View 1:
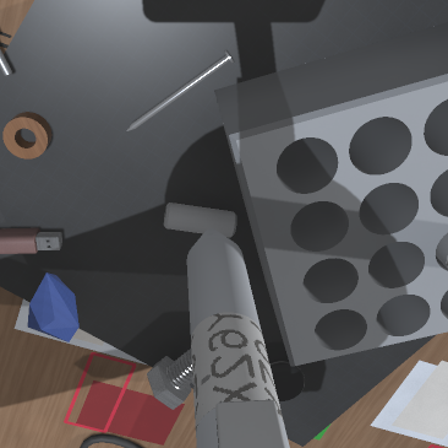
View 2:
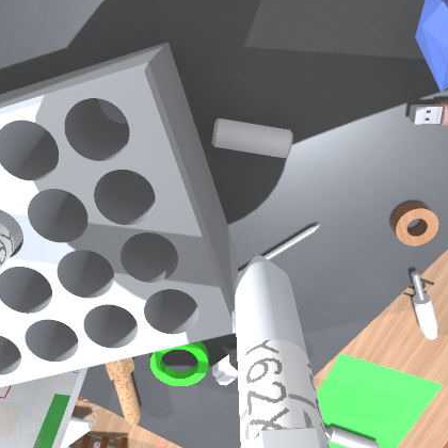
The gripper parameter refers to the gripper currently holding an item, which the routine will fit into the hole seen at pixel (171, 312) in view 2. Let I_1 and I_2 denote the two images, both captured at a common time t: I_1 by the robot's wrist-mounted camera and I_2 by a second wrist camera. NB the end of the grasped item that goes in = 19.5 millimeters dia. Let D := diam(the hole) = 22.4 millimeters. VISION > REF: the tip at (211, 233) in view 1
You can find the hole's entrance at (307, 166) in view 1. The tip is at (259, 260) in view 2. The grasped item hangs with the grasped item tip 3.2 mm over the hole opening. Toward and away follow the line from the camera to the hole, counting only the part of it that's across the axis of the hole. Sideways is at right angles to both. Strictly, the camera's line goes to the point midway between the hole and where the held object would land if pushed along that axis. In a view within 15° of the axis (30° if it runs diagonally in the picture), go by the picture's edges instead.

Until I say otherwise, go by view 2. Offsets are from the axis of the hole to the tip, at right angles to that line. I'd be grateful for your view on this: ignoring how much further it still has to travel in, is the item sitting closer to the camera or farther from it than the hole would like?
closer
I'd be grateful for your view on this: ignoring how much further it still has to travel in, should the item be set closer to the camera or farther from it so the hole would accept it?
farther
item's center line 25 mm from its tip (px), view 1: (216, 274)
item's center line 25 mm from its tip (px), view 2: (264, 301)
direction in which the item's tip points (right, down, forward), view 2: [0.01, -0.40, 0.92]
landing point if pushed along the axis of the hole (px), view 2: (258, 256)
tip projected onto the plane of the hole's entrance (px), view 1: (210, 229)
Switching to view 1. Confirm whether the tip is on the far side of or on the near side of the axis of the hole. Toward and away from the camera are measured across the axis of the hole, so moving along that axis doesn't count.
far side
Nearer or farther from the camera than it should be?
farther
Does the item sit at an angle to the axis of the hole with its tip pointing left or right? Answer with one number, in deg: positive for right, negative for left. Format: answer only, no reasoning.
0
